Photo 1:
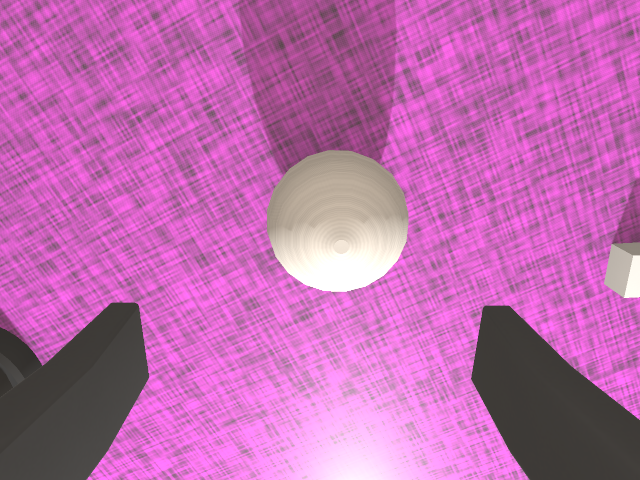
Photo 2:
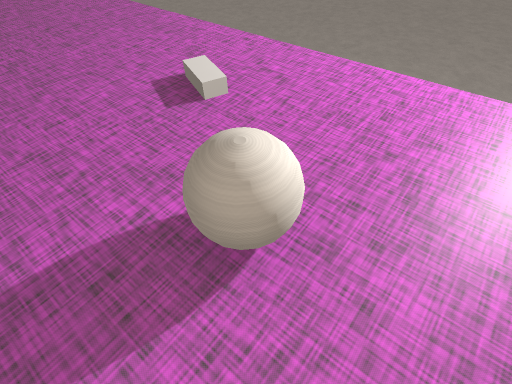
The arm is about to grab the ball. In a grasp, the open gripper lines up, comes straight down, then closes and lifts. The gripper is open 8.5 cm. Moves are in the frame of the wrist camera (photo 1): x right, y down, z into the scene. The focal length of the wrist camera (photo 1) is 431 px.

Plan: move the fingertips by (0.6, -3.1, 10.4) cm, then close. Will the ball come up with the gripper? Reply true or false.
true

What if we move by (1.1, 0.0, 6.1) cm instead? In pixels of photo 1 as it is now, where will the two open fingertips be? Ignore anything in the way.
(235, 306) and (449, 307)
